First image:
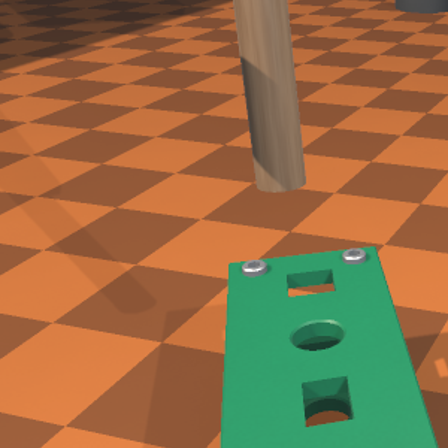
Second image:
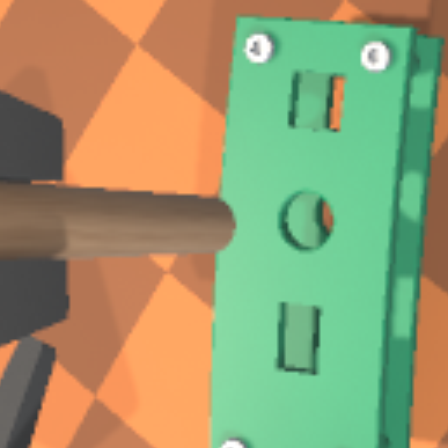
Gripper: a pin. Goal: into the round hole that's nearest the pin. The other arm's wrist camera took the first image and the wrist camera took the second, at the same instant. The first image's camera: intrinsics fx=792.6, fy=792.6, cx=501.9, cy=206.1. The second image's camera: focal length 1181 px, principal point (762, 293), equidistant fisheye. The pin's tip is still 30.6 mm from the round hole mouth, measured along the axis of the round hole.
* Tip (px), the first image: (281, 184)
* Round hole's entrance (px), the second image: (305, 220)
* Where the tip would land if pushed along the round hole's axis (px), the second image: (286, 212)

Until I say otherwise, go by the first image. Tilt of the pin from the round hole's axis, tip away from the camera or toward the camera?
Toward

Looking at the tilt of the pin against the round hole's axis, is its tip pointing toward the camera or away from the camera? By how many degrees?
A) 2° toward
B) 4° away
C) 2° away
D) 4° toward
D
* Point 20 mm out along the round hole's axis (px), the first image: (308, 239)
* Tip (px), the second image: (210, 224)
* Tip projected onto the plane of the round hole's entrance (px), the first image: (298, 334)
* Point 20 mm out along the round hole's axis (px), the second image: (260, 228)
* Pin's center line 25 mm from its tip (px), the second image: (127, 223)

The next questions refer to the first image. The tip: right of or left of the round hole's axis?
Left
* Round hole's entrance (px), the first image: (318, 334)
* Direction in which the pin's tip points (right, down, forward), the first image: [0.01, 0.94, 0.35]

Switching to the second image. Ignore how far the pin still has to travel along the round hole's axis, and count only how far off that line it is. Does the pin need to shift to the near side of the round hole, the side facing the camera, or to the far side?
near
